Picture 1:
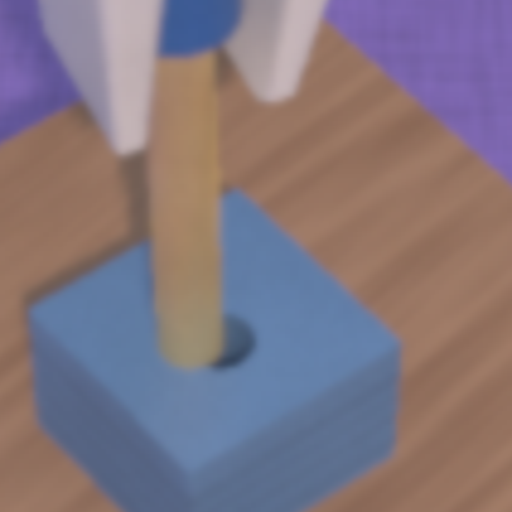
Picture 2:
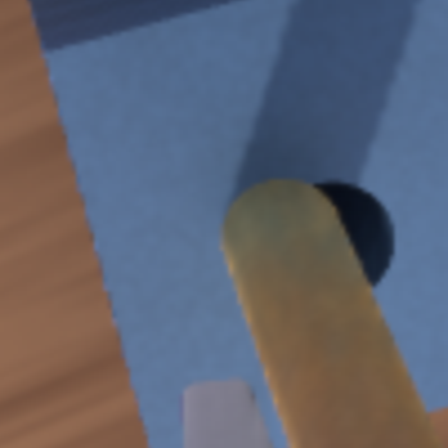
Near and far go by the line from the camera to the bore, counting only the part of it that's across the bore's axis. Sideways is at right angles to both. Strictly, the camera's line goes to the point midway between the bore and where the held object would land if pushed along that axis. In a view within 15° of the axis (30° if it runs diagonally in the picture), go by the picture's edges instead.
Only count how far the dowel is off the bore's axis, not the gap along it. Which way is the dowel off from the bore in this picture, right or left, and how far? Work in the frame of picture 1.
Left, 3 mm
